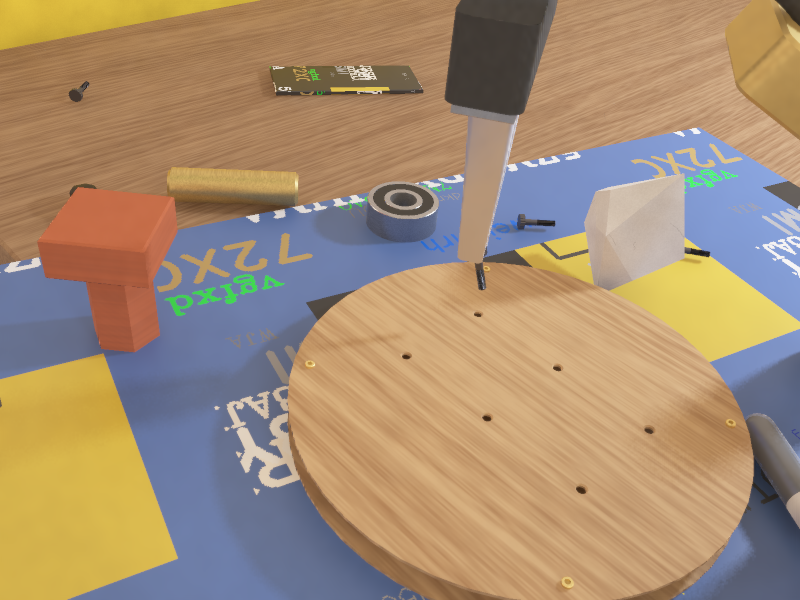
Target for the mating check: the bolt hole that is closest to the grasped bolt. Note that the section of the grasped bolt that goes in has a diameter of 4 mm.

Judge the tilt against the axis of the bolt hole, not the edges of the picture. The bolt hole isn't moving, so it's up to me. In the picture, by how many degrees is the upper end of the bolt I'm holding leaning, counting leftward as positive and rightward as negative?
16°
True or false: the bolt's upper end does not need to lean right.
false
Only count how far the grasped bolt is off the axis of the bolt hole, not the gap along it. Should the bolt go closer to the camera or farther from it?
Farther
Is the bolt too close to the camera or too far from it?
Too close
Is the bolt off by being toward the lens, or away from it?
Toward the lens, 6.2 mm.
